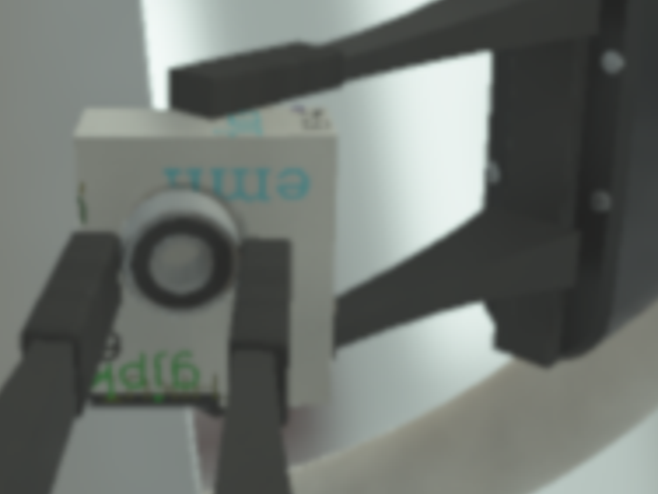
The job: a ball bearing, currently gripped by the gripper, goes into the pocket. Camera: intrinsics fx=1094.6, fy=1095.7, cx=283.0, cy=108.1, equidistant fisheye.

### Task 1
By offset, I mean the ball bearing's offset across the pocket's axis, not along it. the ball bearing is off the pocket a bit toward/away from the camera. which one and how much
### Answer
toward, 3.8 mm
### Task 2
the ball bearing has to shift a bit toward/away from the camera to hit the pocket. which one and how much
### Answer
away, 3.8 mm
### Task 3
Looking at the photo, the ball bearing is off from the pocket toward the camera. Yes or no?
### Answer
Yes
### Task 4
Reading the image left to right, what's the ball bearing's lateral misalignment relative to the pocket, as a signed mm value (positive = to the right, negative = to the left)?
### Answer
-0.8 mm
